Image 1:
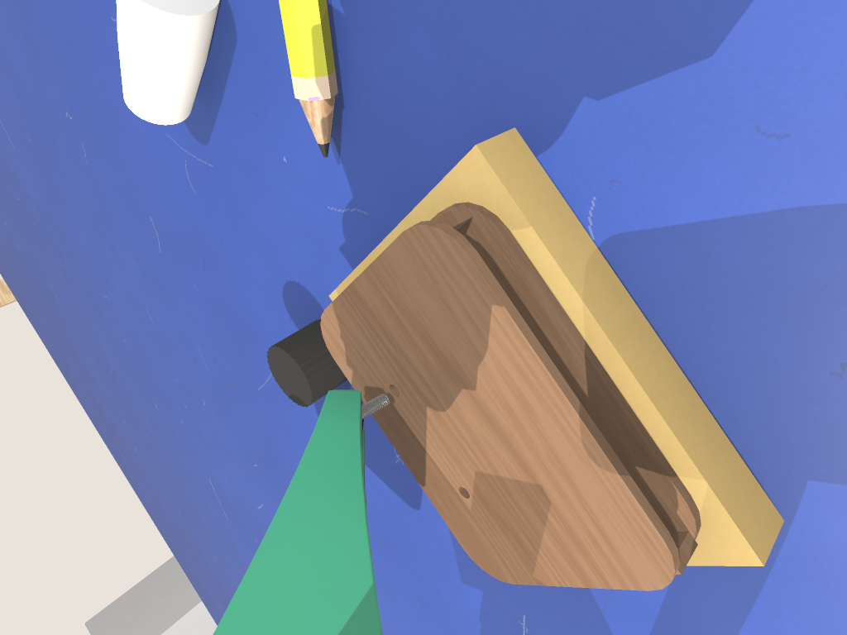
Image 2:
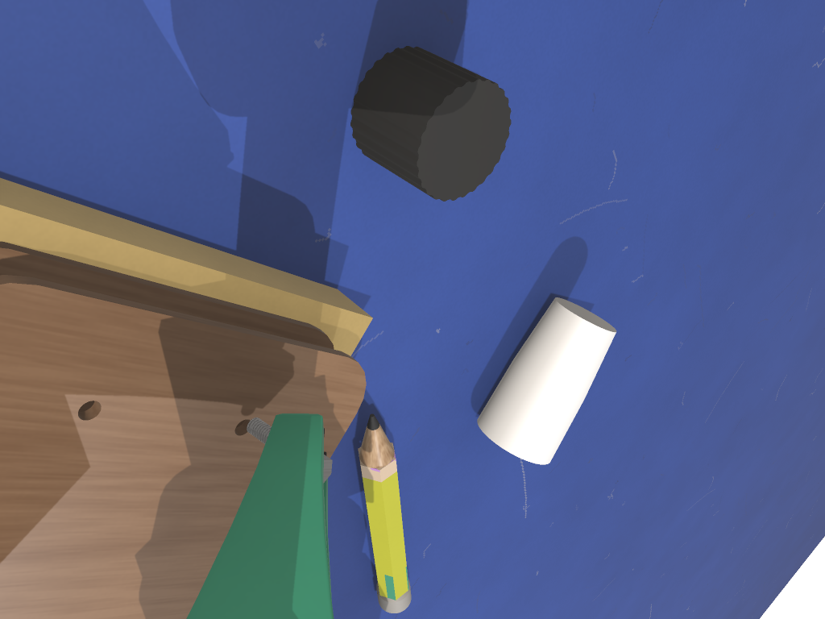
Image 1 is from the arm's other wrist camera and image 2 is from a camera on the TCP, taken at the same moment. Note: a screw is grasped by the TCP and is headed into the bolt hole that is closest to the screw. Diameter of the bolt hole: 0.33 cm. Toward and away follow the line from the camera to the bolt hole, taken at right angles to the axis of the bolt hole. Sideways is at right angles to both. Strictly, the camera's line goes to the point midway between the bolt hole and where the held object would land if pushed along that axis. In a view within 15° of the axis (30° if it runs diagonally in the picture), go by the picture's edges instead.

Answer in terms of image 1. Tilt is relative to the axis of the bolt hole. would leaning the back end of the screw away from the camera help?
no
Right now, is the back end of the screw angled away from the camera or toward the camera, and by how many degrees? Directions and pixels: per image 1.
Away from the camera, 6 degrees
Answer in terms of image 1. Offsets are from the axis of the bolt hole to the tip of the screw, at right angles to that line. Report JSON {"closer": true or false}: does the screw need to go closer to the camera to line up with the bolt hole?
{"closer": true}
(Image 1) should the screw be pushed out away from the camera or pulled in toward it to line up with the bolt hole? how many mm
pulled in toward the camera, 1.9 mm
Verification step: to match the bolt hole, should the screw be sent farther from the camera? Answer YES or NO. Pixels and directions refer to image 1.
NO
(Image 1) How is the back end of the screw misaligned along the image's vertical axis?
Tilted up
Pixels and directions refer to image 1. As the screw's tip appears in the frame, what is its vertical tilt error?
Tip tilted down
